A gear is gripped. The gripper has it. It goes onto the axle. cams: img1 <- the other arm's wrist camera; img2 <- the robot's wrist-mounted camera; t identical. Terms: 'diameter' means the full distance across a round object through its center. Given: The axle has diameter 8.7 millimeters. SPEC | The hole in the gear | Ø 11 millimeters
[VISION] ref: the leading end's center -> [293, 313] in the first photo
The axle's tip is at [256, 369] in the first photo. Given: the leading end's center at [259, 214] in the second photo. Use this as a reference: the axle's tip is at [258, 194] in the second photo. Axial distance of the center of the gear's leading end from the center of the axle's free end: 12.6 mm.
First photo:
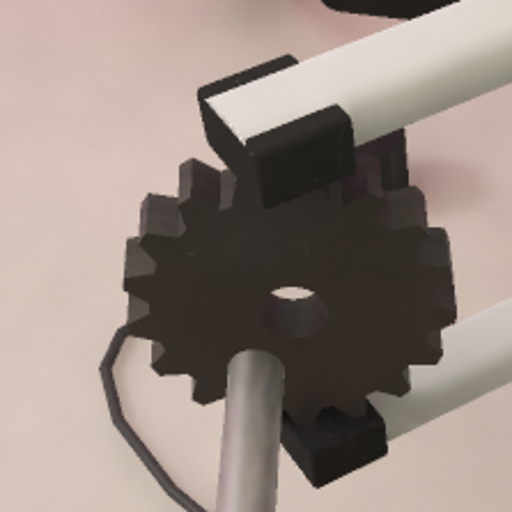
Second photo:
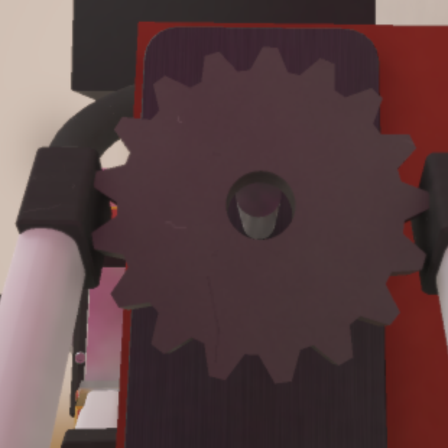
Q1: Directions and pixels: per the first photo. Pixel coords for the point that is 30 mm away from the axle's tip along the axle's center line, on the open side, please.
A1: [266, 239]
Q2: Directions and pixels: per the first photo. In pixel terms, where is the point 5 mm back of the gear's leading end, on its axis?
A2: [292, 291]
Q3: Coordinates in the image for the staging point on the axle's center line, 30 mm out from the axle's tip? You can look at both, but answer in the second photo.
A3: [257, 167]
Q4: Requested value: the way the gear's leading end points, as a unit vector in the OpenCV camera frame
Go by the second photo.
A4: [-0.01, 0.27, 0.96]
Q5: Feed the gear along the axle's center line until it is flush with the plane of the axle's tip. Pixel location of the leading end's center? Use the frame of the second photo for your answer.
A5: [259, 221]
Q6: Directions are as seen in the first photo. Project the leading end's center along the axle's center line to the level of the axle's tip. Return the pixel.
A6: [289, 370]
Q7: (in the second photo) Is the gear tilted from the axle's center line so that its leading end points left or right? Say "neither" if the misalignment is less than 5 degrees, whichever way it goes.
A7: neither
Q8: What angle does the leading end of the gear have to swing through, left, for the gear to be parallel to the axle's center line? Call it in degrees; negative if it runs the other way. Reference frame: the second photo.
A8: -1
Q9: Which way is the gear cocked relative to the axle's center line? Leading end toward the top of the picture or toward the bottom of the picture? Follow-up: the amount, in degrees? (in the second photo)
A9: down, 3 degrees
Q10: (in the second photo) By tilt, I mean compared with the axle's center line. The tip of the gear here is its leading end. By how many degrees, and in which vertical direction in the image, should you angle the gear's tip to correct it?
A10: 3° up
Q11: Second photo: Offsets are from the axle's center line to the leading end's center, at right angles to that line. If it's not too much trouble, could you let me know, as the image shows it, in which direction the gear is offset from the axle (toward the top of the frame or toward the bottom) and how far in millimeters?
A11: Toward the bottom of the frame, 5.1 mm
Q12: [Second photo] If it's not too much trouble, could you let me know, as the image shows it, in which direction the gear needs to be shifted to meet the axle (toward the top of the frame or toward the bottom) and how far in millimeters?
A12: Toward the top of the frame, 5.1 mm
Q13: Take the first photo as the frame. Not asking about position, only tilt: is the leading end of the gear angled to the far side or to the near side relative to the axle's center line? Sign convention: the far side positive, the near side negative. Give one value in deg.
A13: -1
